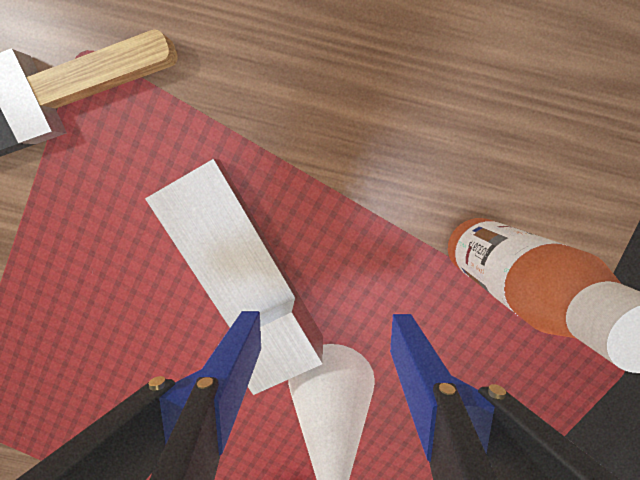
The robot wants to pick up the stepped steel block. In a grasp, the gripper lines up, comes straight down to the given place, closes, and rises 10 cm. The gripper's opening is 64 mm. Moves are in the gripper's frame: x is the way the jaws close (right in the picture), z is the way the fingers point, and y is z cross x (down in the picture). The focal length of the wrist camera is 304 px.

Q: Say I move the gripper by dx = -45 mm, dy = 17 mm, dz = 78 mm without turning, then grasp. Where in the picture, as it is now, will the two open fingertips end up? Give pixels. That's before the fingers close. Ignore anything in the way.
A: [224, 295] and [308, 297]

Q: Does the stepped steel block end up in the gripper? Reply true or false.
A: false

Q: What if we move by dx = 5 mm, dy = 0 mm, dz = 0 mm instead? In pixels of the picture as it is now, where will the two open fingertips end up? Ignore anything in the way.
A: [270, 331] and [401, 333]

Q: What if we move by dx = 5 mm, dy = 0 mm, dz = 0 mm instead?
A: [270, 331] and [401, 333]
